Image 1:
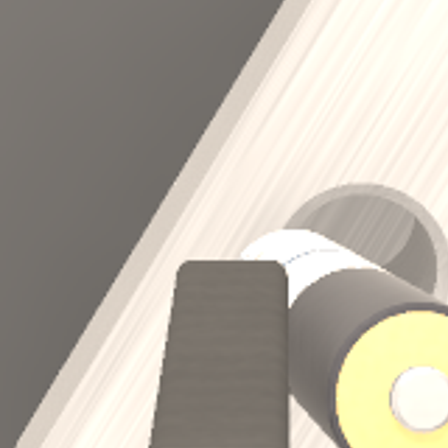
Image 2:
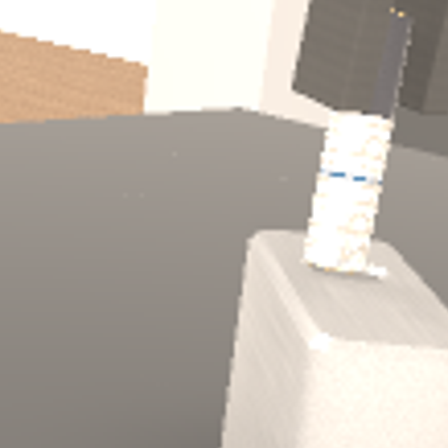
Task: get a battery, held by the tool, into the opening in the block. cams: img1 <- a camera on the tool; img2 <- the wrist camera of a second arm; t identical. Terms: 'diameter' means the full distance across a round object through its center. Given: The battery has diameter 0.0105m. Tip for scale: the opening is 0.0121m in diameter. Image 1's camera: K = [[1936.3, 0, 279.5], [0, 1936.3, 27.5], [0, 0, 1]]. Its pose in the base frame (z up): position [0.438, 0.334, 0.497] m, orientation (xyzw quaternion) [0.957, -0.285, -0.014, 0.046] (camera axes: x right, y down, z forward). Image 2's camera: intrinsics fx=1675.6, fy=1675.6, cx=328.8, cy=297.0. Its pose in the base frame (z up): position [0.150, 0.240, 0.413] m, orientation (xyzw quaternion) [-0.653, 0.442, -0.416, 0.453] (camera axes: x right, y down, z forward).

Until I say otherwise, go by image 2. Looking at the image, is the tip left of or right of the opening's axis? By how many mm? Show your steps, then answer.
Tip at (332, 268), opening at (349, 270)
Gap along the axis ≈ 1.0 mm
Pushed straight in, it lands at (332, 274)
Its miss has a component of 16.9 px left
Scale that way ≈ 5.83 px/mm
Offset = 16.9 / 5.83 = 2.9 mm
Answer: 2.9 mm left

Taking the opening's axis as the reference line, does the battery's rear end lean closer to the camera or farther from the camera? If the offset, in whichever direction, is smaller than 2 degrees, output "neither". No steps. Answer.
Farther

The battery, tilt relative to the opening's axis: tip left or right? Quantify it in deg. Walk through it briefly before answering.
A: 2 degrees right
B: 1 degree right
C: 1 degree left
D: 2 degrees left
Tip at (332, 268)
20 mm back along its center line: (355, 152)
If it were straight, that would be at (350, 153)
The difference has a component of 5.0 px right
At about 5.95 px/mm, that's 5.0 / 5.95 = 0.8 mm
Its rear end leans asin(0.8 / 20) = 2° that way, so its tip points left
Answer: D

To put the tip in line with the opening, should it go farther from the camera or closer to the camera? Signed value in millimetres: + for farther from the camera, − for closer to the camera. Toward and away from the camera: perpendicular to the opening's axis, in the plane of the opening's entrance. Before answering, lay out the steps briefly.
Image 2: tip at (332, 268), opening at (349, 270)
Image 1: tip at (291, 295), opening at (361, 272)
Let g be the gap along the axis, d the offset away from image 2's camera, and s the offset to the right in image 2
s ≈ -2.9 mm
In image 2 it looks -0.1 mm out along the axis: 0.97 g + 0.23 d = -0.1
In image 1 it looks -5.7 mm across the axis (right is positive): 0.82 d + 0.58 s = -5.7
Solving: g = 1.1 mm, d = -4.9 mm
Answer: 4.9
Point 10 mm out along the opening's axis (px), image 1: (367, 302)
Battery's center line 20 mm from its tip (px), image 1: (339, 333)
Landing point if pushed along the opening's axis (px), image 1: (291, 292)

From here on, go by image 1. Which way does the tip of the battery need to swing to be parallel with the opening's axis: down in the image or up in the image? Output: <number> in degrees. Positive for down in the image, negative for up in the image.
-6

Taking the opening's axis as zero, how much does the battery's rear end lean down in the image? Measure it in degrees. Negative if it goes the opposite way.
-6
